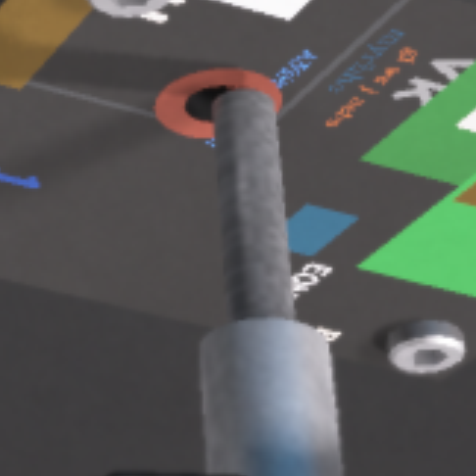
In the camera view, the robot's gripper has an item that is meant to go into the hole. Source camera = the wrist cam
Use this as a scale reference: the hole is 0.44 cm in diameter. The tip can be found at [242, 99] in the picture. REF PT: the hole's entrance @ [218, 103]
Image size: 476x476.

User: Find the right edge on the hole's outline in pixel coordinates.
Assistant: [251, 100]

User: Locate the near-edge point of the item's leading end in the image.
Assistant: [240, 87]

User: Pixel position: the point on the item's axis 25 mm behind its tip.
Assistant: [272, 457]

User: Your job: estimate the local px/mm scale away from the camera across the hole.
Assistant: 8.3

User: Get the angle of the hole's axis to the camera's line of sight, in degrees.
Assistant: 56.6 degrees

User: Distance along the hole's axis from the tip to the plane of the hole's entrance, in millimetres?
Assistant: 1 mm

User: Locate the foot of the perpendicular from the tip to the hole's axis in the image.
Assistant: [220, 119]

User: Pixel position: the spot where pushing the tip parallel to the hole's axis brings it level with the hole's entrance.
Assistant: [240, 83]

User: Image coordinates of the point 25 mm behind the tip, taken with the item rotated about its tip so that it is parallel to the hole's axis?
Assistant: [292, 458]

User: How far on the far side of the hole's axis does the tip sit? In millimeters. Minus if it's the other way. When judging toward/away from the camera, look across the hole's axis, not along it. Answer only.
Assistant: -2

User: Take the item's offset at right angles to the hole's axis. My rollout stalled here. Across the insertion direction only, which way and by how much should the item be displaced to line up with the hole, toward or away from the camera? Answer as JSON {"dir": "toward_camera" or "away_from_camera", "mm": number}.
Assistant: {"dir": "away_from_camera", "mm": 2}

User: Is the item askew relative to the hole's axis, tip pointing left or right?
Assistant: Right

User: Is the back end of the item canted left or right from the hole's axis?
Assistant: Left
